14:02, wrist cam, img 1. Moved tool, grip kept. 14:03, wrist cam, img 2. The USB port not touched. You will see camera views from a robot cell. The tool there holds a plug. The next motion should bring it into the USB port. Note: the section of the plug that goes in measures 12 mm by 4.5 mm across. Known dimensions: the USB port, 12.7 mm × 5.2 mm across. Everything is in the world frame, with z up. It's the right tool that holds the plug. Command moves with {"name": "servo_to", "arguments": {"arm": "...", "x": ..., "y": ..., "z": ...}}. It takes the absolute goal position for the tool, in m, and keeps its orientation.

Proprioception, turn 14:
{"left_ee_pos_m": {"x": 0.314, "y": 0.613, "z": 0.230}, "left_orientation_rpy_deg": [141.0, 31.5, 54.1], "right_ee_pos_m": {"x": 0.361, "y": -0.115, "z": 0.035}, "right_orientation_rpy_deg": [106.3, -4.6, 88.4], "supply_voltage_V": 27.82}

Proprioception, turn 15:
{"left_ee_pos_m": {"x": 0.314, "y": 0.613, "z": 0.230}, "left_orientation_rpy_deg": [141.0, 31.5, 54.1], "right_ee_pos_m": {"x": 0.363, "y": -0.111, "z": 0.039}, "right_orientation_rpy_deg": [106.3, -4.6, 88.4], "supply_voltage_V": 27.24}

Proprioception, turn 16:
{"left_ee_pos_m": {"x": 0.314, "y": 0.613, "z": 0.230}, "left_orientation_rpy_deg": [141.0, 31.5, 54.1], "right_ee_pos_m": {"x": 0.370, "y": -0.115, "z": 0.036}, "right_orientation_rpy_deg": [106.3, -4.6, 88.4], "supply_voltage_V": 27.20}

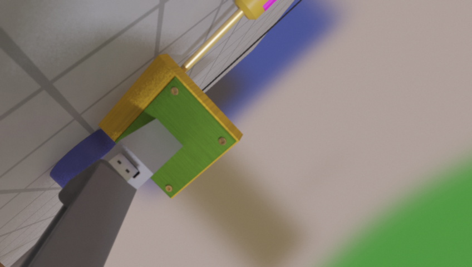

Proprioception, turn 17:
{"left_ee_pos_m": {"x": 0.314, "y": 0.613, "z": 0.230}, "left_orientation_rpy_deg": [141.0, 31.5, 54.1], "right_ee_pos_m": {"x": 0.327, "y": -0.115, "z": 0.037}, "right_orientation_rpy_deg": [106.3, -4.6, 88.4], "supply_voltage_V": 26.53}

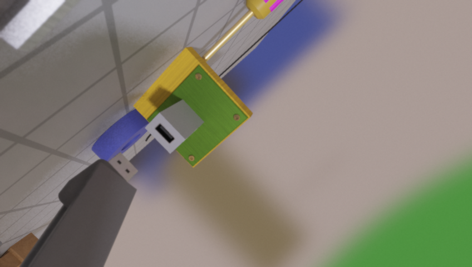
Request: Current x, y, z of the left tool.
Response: {"x": 0.314, "y": 0.613, "z": 0.230}

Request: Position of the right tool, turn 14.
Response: {"x": 0.361, "y": -0.115, "z": 0.035}

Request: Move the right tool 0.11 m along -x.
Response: {"name": "servo_to", "arguments": {"arm": "right", "x": 0.217, "y": -0.115, "z": 0.037}}

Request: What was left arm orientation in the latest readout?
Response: [141.0, 31.5, 54.1]
